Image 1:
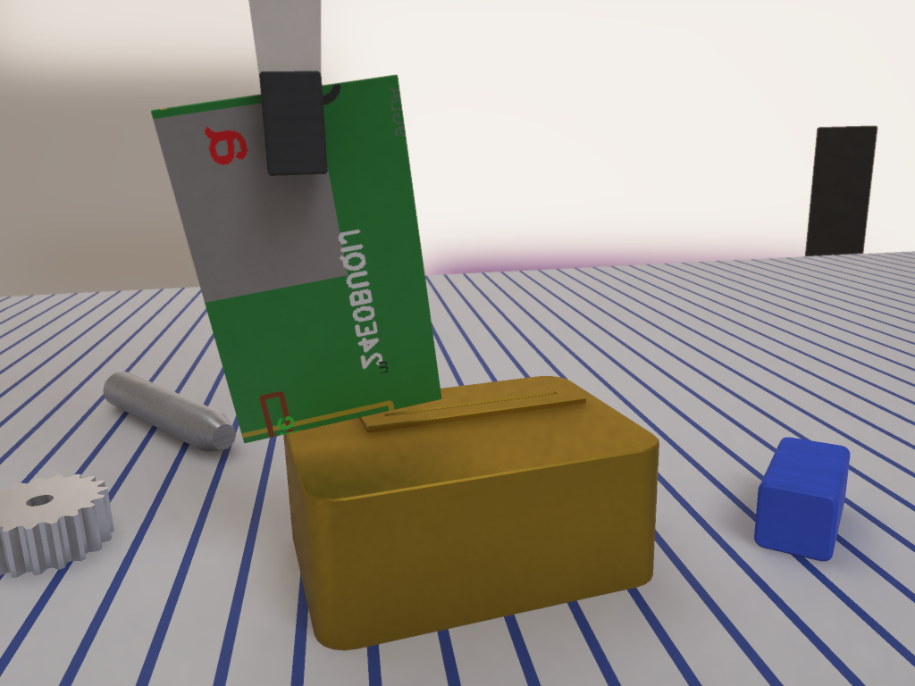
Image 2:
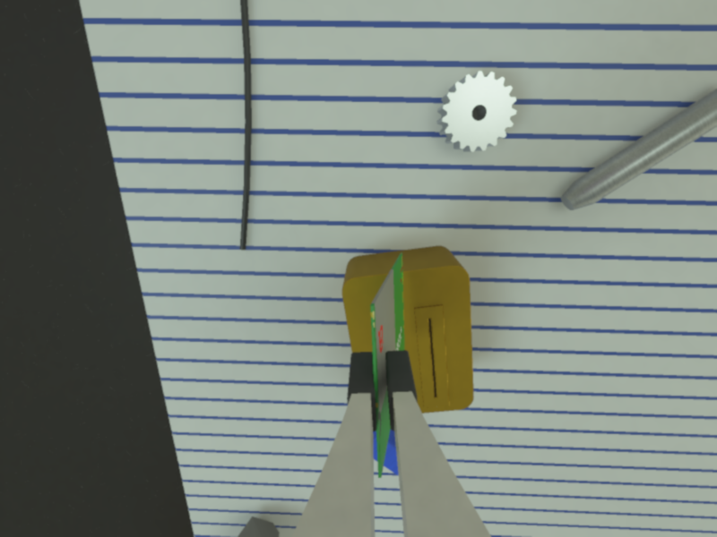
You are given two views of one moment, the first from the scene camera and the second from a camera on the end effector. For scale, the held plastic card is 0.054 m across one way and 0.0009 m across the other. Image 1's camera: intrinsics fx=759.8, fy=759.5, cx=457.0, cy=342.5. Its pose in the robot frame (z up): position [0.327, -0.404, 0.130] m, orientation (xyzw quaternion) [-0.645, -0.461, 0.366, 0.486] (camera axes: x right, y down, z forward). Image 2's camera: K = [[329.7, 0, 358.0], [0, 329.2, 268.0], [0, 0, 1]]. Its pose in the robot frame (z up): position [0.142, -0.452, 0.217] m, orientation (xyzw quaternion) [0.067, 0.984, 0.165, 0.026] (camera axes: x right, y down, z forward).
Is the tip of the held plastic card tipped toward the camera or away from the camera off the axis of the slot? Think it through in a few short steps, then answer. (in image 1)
If it were straight, the held plastic card would be seen about 70° from end-on
It's seen about 59° from end-on
Its back end leans 70 - 59 = 11° toward the camera, so its tip points away from the camera
So: Away
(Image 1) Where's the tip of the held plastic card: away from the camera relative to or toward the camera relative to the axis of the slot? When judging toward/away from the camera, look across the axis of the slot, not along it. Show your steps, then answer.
Image 1: tip at [345, 420], slot at [473, 403]
Image 2: tip at [402, 302], slot at [433, 360]
Let g be the gap along the axis, d the offset away from image 1's camera, and s the offset to the right in image 1
s ≈ -36.8 mm
In image 1 it looks -4.0 mm out along the axis: 0.94 g + 0.33 d + 0.03 s = -4.0
In image 2 it looks -6.2 mm across the axis (right is positive): 0.91 d - 0.41 s = -6.2
Solving: g = 5.1 mm, d = -23.4 mm
So: Toward
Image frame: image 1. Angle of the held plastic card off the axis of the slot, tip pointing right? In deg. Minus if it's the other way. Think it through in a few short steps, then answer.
Tip at [345, 420]
50 mm back along its center line: [309, 246]
If it were straight, that would be at [332, 235]
The difference has a component of 19.8 px left
At about 4.07 px/mm, that's 19.8 / 4.07 = 4.9 mm
Its back end leans asin(4.9 / 50) = 6° that way, so its tip points right
So: 6
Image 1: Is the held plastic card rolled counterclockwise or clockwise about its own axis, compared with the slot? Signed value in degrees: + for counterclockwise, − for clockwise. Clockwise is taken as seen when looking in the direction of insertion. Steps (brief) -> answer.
Across its tip, its midline runs from [249, 441] to [436, 399]
Matched to the slot, that would run from [249, 445] to [434, 396]
So it's rolled about 4° clockwise
So: -4
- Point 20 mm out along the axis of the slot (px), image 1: [471, 340]
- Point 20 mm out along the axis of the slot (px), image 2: [440, 382]
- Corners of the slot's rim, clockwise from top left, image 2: [428, 320], [431, 320], [437, 396], [434, 396]
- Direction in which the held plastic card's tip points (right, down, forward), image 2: [0.22, -0.21, 0.95]
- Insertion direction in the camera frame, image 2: [0.03, -0.33, 0.94]
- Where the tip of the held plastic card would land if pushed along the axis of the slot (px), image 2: [401, 298]
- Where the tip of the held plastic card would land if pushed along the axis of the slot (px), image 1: [346, 438]
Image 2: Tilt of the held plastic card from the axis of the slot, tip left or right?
Right
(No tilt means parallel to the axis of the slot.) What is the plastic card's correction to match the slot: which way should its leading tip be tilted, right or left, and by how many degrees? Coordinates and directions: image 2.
Left, 8 degrees
